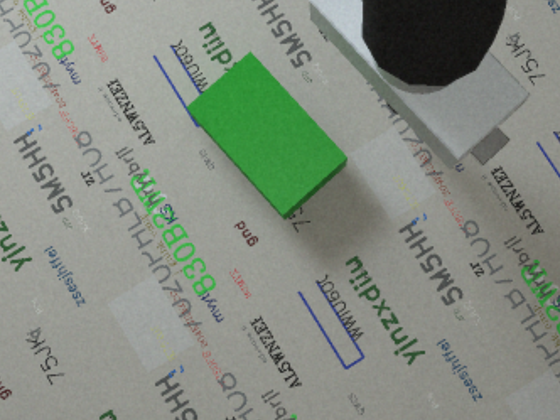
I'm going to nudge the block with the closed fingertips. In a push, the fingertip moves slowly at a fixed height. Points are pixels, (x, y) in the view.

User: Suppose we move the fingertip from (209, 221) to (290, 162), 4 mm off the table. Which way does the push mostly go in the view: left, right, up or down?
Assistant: right

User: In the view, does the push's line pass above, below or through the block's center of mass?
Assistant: Below it

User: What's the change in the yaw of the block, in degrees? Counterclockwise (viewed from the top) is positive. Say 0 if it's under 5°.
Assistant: 21
